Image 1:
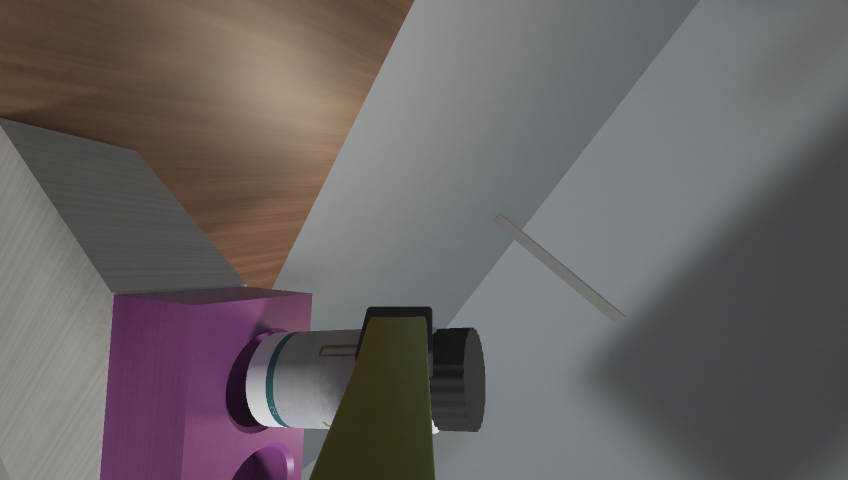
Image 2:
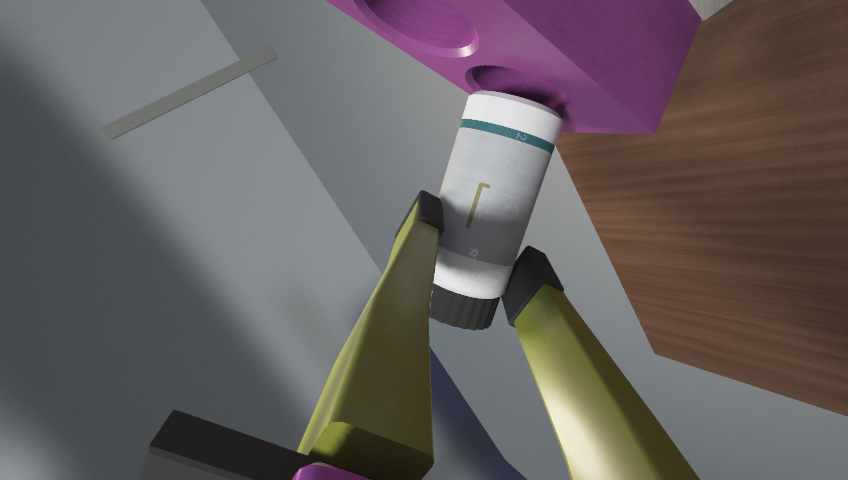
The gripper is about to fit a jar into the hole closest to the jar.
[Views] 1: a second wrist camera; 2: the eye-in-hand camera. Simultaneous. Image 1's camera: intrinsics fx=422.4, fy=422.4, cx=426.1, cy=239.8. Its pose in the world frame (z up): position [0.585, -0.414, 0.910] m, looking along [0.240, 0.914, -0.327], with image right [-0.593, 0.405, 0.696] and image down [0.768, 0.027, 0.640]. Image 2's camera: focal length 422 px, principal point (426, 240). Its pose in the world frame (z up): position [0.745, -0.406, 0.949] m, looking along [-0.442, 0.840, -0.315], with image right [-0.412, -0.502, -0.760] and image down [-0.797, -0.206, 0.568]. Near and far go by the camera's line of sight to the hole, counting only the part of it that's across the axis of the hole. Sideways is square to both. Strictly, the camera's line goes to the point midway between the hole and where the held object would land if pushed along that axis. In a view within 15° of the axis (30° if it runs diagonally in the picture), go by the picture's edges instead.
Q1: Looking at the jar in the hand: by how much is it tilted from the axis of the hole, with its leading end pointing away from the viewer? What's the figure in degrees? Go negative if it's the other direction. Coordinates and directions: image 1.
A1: -1
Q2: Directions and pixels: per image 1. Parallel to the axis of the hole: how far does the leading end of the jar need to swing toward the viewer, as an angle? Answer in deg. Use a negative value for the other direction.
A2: -1
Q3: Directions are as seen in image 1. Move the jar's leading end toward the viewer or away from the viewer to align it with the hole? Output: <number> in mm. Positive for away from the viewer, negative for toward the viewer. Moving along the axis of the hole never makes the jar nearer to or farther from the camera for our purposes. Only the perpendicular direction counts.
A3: 0.7
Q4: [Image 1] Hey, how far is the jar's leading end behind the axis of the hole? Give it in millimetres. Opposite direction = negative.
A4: -0.7
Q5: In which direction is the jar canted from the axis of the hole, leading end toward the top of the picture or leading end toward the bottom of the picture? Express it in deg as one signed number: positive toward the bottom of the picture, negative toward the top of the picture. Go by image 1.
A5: 9
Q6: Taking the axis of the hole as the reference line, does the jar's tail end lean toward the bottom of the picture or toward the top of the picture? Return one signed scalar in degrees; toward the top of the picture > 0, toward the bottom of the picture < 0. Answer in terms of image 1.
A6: 9
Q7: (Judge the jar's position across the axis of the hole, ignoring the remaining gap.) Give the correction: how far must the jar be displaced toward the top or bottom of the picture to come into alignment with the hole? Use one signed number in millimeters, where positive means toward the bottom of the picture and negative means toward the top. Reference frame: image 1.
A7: +0.9 mm
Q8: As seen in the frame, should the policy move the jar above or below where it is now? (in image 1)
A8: Below
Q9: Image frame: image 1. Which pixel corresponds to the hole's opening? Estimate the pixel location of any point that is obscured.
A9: (267, 379)
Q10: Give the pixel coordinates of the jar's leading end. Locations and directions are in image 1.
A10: (273, 377)
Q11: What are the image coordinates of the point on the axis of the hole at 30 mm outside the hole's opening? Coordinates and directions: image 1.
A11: (329, 392)
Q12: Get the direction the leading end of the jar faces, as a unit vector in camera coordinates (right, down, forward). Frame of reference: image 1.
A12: [-0.95, 0.10, 0.31]
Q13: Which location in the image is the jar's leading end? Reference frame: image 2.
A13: (516, 105)
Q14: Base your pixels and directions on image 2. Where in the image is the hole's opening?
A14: (517, 94)
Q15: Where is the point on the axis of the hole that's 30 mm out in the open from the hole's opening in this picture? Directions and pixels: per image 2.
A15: (487, 172)
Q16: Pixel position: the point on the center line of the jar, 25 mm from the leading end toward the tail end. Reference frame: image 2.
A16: (495, 171)
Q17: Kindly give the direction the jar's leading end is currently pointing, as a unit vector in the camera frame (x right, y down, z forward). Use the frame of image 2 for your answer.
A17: [0.28, -0.94, -0.18]
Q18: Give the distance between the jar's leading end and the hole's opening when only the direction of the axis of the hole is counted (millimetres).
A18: 3.5
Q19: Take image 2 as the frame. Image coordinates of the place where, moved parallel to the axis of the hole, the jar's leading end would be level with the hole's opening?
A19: (520, 95)
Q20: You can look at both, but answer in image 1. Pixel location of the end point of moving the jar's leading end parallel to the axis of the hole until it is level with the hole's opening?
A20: (266, 376)
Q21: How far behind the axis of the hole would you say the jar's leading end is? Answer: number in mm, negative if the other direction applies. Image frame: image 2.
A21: 0.5
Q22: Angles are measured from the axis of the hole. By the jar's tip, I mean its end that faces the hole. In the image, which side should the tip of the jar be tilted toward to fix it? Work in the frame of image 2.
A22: Right
